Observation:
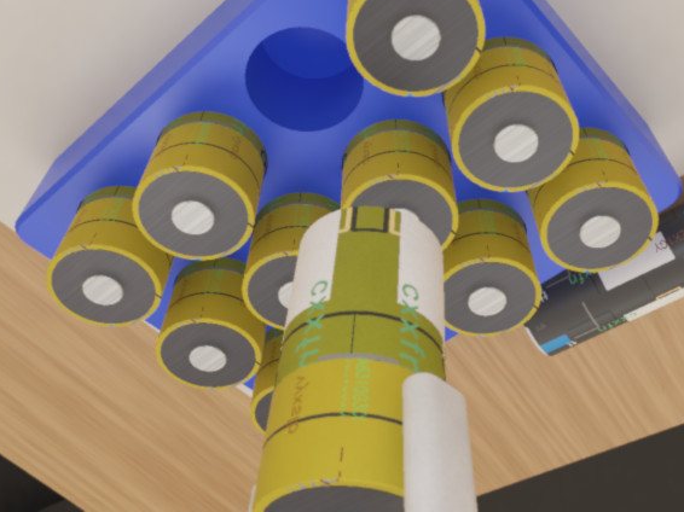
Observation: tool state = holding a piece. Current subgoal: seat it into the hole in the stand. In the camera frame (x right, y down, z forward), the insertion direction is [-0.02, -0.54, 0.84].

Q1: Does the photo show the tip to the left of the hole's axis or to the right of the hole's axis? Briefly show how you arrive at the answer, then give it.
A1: Tip at [371, 257], hole at [304, 81]
Gap along the axis ≈ 59.1 mm
Pushed straight in, it lands at [371, 122]
Its miss has a component of 69.4 px right
Scale that way ≈ 3.44 px/mm
Offset = 69.4 / 3.44 = 20.2 mm
=> right
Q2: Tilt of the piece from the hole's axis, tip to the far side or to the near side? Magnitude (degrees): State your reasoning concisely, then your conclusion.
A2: Tip at [371, 257]
50 mm back along its center line: [354, 466]
If it were straight, that would be at [370, 451]
The difference has a component of 17.8 px to the far side
At about 3.48 px/mm, that's 17.8 / 3.48 = 5.1 mm
Its rear end leans asin(5.1 / 50) = 6° that way, so its tip points to the near side
=> 6 degrees to the near side
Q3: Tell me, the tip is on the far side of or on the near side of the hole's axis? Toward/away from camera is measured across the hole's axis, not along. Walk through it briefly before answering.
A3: Tip at [371, 257], hole at [304, 81]
Gap along the axis ≈ 59.1 mm
Pushed straight in, it lands at [371, 122]
Its miss has a component of 36.0 px to the far side
Scale that way ≈ 2.98 px/mm
Offset = 36.0 / 2.98 = 12.1 mm
=> far side
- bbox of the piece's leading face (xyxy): [299, 205, 442, 303]
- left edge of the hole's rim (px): [244, 76]
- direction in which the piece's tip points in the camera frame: [0.04, -0.62, 0.78]
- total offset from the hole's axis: 23.5 mm
